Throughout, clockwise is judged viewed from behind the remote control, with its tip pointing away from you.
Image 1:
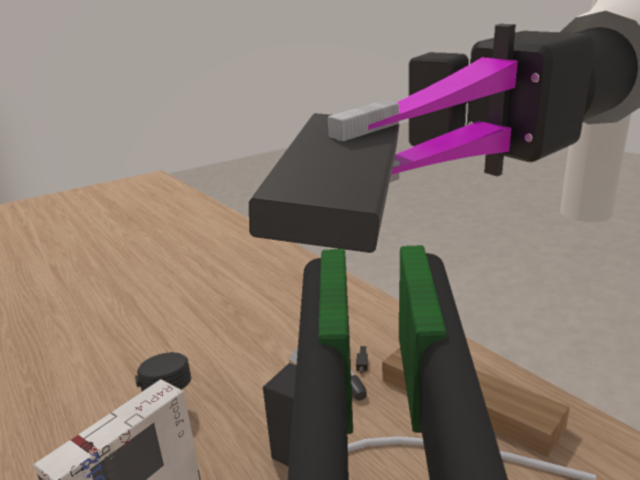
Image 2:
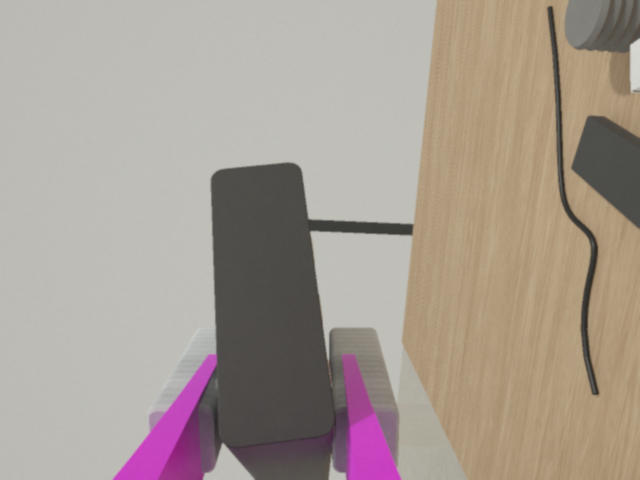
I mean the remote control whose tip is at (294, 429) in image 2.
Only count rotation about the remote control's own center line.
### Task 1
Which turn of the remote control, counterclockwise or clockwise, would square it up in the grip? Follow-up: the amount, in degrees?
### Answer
clockwise, 7.1°
